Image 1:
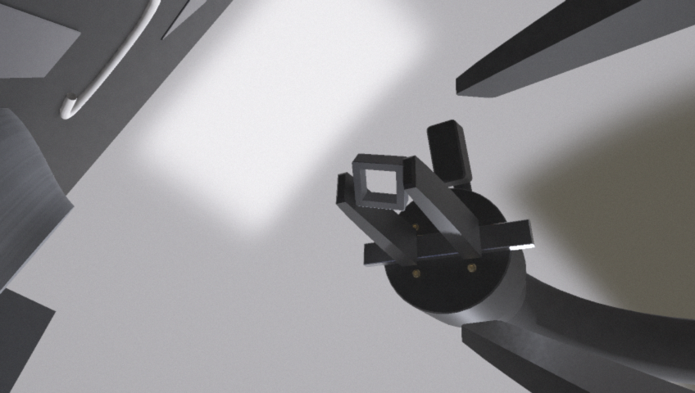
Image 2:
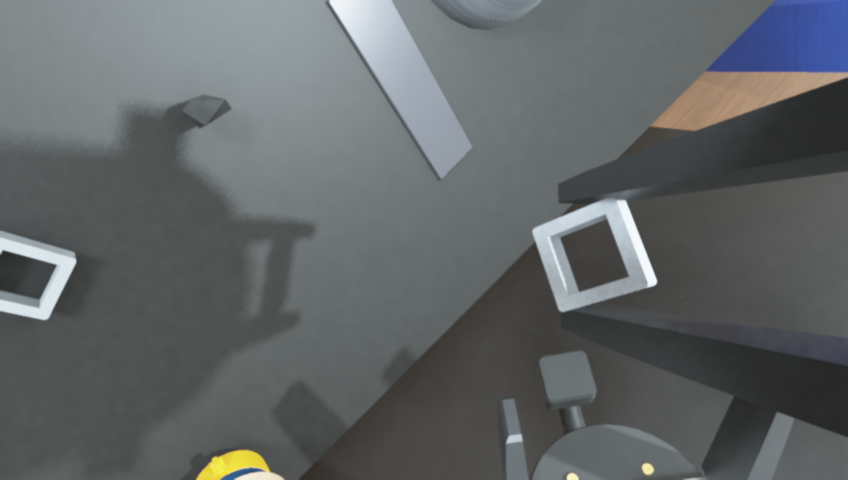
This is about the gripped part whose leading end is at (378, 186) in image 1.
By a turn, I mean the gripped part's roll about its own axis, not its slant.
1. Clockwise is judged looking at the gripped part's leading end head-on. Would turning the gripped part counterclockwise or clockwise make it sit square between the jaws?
counterclockwise
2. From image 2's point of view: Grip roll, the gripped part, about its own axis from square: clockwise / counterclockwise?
counterclockwise
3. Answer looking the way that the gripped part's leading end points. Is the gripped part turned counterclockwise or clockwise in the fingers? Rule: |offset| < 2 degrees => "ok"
counterclockwise
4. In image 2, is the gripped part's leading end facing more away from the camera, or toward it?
away
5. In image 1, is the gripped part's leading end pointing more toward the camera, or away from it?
toward
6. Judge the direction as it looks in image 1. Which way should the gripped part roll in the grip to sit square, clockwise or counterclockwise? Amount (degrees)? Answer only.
19 degrees counterclockwise
